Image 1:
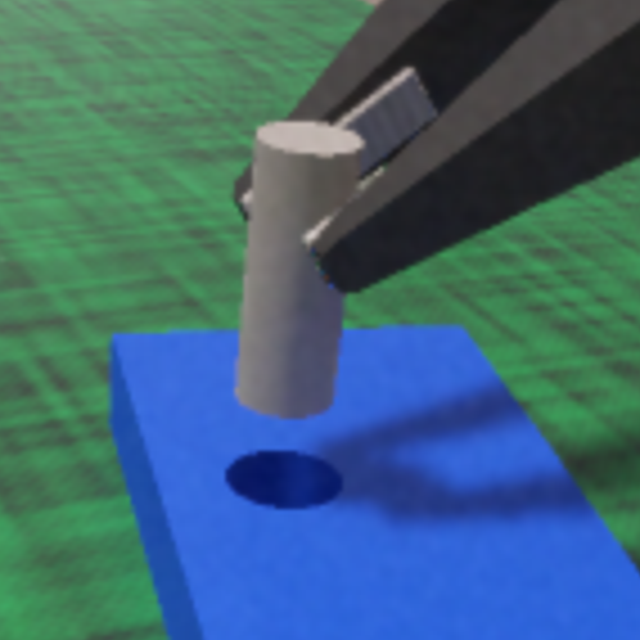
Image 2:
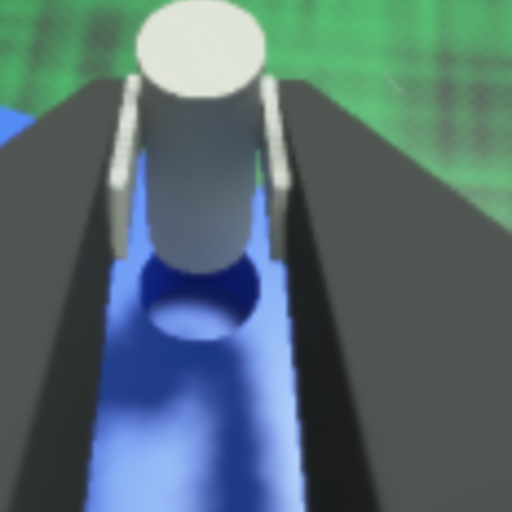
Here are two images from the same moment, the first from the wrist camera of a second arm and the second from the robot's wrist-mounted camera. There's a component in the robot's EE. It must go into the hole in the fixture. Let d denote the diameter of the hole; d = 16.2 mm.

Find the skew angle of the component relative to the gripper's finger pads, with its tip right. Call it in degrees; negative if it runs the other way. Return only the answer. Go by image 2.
+0.2
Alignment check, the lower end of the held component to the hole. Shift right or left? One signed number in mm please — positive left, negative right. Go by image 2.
-0.1
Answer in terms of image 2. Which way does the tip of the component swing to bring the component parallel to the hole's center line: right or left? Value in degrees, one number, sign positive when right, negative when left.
-0.2
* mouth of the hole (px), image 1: [284, 478]
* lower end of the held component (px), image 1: [284, 395]
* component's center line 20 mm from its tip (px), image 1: [298, 255]
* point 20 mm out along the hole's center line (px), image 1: [296, 346]
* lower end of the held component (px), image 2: [199, 227]
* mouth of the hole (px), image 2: [199, 286]
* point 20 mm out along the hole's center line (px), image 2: [200, 205]
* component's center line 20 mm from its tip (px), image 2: [200, 135]
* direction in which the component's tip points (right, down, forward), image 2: [0.00, 0.66, 0.75]
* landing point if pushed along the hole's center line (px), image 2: [198, 278]
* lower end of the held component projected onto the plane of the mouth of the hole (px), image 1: [277, 480]
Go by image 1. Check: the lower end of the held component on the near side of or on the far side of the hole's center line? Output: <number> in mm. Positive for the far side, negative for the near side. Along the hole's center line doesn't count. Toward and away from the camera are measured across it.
-0.8
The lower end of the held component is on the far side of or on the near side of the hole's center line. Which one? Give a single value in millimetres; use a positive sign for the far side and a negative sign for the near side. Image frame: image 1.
-0.8
